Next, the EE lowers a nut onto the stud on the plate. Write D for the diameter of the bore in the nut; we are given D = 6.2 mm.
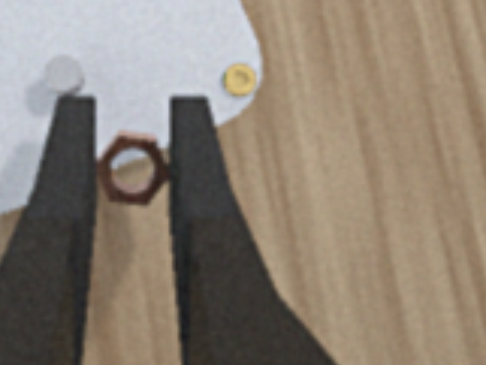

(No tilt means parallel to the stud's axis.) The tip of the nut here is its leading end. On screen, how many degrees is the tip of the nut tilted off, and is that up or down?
12°, up
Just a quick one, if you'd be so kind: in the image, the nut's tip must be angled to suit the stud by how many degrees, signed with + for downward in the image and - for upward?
+12°
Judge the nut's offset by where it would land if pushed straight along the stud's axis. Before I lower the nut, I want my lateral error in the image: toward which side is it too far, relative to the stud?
The right.
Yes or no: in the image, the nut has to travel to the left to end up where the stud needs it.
Yes
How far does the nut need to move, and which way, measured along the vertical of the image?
13.6 mm toward the top
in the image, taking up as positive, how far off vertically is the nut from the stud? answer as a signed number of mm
-13.6 mm
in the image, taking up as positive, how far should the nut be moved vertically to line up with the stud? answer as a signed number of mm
+13.6 mm
